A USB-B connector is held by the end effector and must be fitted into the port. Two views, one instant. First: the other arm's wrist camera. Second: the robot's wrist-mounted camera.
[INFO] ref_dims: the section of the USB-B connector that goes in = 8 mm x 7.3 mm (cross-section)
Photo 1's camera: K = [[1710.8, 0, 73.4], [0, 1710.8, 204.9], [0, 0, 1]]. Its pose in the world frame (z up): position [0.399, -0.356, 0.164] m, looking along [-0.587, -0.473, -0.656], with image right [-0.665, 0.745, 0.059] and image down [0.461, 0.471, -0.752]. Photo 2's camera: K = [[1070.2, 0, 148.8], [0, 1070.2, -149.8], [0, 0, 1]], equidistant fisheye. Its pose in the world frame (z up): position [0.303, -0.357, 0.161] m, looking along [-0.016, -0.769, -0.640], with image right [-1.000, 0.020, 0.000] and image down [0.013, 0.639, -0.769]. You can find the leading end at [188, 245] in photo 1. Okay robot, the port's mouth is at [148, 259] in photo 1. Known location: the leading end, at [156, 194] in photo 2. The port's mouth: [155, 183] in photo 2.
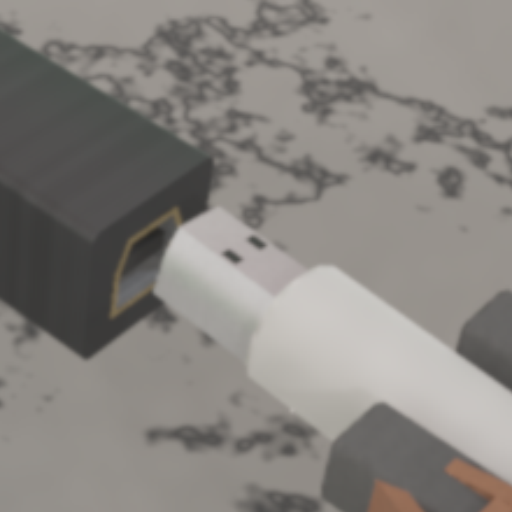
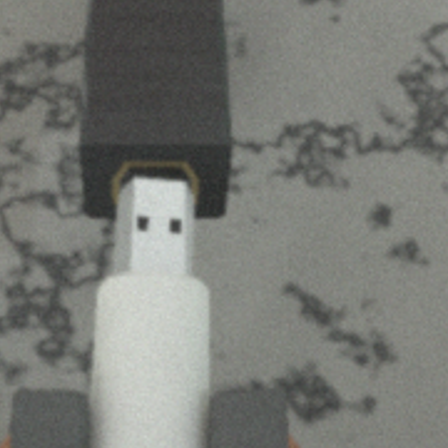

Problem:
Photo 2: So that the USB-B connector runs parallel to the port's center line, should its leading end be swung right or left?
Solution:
Left
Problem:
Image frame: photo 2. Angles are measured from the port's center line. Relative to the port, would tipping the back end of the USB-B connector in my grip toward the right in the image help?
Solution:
Yes
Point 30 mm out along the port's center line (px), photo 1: [408, 430]
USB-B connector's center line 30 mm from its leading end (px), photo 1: [451, 440]
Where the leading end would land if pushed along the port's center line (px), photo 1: [153, 222]
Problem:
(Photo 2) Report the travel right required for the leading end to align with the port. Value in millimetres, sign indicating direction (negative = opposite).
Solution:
0
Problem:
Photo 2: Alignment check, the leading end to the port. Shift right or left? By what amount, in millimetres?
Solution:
0 mm
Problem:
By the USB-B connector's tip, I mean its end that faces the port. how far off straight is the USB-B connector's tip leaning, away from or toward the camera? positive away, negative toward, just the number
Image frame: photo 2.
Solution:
-3°
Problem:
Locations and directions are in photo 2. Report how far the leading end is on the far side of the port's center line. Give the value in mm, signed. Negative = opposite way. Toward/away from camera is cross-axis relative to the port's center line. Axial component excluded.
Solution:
-5
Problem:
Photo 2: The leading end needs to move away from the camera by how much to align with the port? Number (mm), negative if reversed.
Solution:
5
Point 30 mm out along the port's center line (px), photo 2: [156, 423]
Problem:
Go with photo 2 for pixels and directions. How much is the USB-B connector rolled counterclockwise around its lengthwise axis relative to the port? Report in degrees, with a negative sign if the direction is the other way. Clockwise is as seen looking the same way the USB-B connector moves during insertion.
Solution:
-7
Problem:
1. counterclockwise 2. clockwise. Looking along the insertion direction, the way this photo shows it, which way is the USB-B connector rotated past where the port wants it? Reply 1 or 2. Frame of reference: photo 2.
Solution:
2
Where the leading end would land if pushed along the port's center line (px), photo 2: [156, 162]
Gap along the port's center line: 4 mm
